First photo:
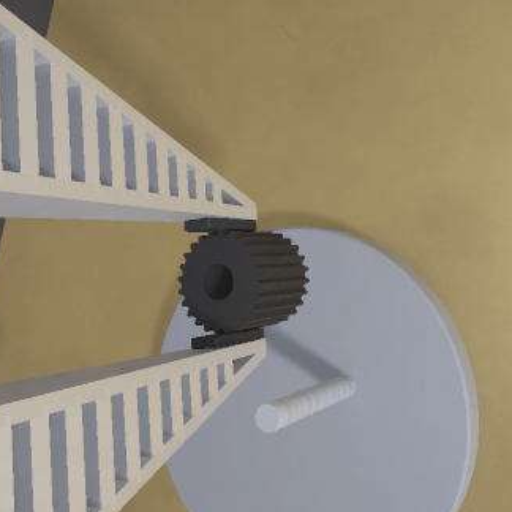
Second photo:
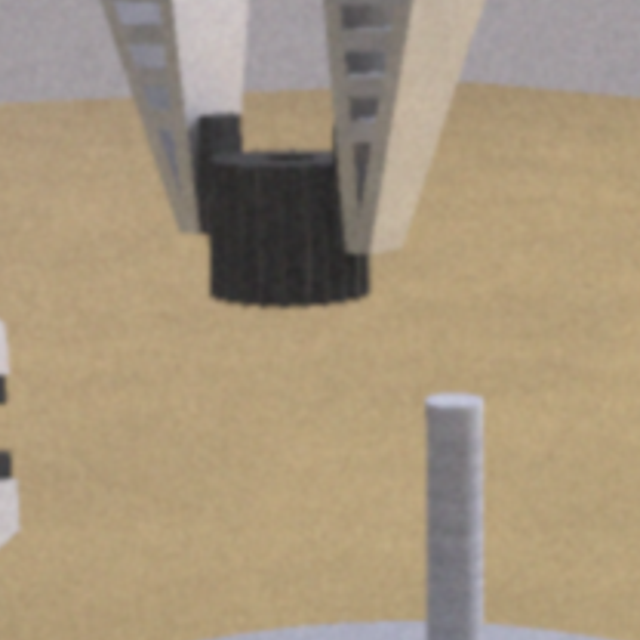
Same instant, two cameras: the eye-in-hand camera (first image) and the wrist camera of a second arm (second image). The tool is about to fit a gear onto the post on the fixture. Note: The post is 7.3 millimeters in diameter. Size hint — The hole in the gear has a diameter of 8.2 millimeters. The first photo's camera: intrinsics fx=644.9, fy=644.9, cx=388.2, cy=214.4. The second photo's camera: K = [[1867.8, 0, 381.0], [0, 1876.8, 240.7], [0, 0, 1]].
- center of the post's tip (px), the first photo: (267, 418)
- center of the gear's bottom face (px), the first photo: (269, 278)
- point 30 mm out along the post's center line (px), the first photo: (186, 451)
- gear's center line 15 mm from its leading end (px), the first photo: (230, 281)
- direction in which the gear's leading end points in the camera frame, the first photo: [0.41, 0.05, 0.91]
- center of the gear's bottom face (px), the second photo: (289, 294)
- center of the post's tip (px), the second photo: (454, 400)
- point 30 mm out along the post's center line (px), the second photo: (453, 163)
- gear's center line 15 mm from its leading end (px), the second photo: (288, 188)
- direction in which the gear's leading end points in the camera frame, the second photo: [0.01, 0.99, 0.15]
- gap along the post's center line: 8 mm
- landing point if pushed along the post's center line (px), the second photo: (290, 353)
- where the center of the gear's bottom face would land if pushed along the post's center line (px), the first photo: (288, 276)

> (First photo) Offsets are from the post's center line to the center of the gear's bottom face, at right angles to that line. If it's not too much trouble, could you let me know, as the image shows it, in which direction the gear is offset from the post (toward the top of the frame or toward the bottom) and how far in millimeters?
Toward the top of the frame, 34 mm

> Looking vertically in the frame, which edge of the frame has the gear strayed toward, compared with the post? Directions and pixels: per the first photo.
The top edge

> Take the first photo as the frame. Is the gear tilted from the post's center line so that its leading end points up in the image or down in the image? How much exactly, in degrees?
0 deg

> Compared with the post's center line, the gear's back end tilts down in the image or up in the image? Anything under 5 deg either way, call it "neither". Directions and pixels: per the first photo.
neither

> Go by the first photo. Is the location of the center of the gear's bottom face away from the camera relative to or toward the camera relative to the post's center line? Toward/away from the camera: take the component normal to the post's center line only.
toward

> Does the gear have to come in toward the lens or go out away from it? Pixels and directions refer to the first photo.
out

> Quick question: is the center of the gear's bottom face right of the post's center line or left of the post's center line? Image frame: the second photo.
left

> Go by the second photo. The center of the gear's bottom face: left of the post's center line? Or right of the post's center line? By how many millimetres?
left, 22 mm
